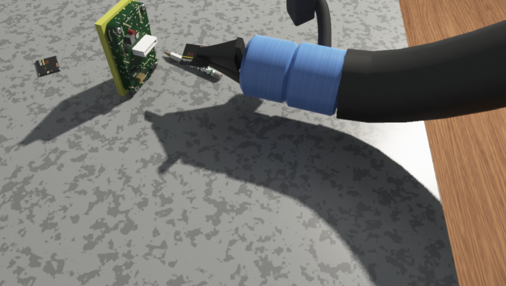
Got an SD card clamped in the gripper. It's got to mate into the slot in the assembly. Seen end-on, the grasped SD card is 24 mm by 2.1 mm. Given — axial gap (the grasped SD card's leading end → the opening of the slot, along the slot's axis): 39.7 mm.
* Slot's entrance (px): (150, 46)
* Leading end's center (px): (183, 53)
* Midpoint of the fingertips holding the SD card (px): (199, 54)
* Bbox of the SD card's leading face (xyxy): [179, 43, 186, 64]
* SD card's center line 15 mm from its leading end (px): (195, 55)
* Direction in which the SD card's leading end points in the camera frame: [-0.94, -0.20, 0.27]
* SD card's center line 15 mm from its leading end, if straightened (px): (196, 56)
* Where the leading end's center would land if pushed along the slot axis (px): (150, 46)
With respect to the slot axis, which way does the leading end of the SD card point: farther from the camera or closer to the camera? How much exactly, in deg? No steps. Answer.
Farther, 3.7 deg
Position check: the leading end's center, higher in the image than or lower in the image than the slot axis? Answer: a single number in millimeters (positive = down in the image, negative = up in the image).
-1
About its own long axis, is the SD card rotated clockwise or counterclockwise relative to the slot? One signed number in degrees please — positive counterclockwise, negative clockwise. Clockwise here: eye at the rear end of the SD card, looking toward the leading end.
26.1
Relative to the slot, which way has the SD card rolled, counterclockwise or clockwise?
Counterclockwise
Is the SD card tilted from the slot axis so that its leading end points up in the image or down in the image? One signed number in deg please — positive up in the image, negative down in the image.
-4.0
